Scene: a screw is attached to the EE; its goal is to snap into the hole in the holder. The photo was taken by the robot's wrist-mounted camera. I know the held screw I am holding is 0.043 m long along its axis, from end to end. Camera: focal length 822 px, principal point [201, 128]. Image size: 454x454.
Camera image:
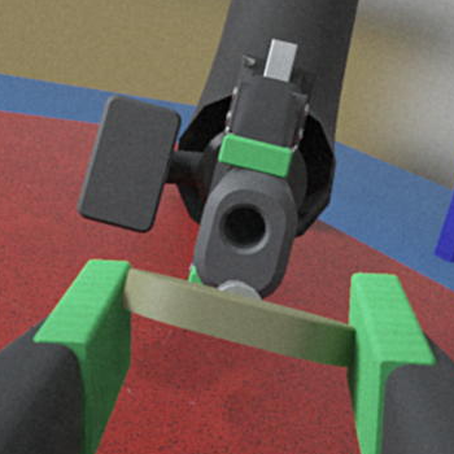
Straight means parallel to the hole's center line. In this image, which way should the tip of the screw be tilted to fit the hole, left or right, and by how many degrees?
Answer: Right, 3 degrees
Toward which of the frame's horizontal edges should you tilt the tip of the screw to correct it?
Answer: Toward the top edge
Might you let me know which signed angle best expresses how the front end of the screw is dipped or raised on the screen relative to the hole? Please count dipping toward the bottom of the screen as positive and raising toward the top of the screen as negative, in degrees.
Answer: +10°
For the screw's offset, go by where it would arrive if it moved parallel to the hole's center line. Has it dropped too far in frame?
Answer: Yes
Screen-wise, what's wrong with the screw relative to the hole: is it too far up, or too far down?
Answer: It's too far down on the screen.
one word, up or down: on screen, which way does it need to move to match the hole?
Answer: up
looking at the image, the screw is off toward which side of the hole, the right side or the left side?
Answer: the left side
